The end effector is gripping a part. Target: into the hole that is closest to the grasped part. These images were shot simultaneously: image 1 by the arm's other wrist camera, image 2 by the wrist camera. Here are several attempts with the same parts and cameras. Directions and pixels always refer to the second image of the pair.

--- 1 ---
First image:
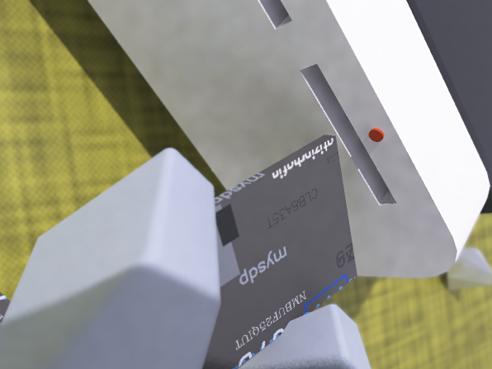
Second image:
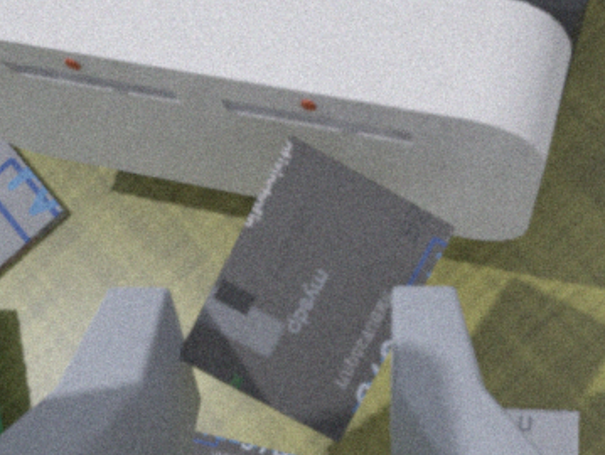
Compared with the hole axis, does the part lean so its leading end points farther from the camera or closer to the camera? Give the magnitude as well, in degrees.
12 degrees closer
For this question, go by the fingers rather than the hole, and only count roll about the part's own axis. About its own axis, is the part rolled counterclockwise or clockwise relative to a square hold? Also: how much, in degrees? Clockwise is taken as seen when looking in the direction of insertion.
2 degrees clockwise
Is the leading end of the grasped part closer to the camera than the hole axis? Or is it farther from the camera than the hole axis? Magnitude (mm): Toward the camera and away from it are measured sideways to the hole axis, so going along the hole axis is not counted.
1.1 mm farther
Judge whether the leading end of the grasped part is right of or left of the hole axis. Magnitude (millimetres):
9.1 mm right
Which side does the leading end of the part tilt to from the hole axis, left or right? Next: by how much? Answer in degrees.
13 degrees right
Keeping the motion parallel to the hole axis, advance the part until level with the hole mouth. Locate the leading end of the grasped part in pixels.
(383, 145)
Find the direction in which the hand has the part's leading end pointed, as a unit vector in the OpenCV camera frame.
[0.47, -0.88, -0.09]
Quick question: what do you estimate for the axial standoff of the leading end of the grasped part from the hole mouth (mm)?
5.1

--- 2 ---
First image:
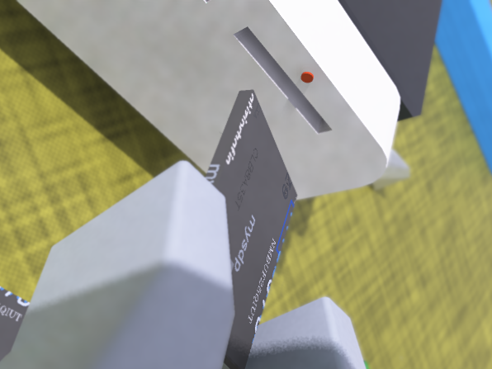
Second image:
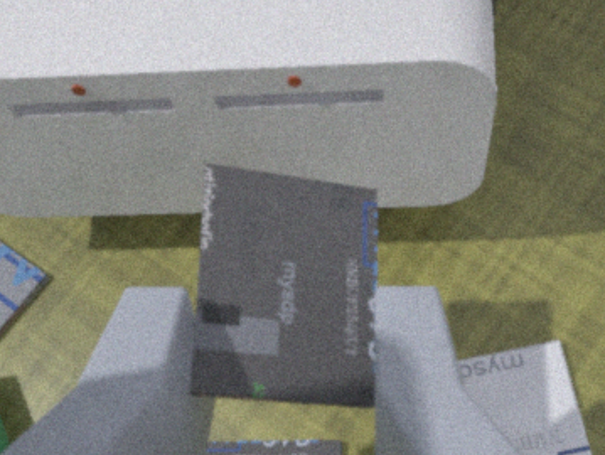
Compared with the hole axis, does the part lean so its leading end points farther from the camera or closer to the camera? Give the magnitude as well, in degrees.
0 degrees
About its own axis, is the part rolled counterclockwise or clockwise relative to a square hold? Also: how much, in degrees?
17 degrees clockwise
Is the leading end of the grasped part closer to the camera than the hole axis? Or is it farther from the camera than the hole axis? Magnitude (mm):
1.8 mm closer
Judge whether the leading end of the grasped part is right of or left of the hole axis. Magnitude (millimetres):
0.5 mm left
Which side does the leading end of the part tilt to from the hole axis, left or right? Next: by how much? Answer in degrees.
0 degrees
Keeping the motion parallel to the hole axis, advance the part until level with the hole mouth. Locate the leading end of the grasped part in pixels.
(295, 91)
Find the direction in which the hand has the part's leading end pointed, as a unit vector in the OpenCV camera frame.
[0.01, -0.97, 0.25]
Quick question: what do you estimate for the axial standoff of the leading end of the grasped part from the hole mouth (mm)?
14.2

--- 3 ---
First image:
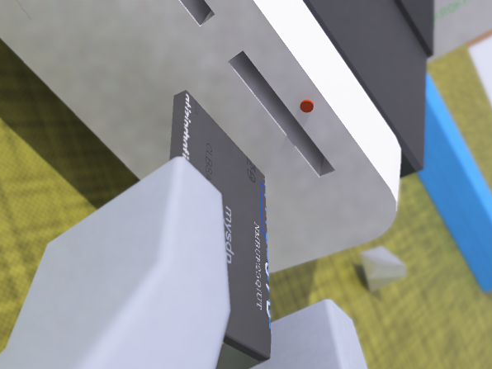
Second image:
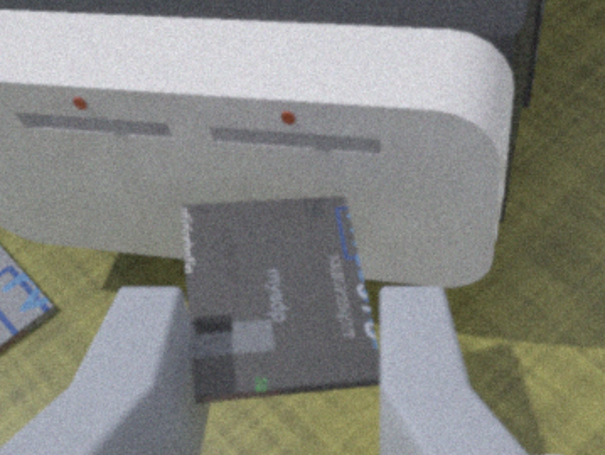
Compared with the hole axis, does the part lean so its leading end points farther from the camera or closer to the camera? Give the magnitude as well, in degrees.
10 degrees farther
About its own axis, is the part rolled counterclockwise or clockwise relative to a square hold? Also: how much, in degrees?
7 degrees clockwise
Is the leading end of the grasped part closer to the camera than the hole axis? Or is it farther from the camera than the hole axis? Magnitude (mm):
8.1 mm farther
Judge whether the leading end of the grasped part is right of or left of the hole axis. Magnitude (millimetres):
1.2 mm left
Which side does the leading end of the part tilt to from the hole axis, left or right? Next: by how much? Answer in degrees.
19 degrees left
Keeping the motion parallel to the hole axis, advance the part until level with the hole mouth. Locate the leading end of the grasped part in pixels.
(275, 173)
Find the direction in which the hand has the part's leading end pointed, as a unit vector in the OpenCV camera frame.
[-0.17, -0.87, 0.47]
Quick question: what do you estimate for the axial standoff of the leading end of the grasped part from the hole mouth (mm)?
6.0
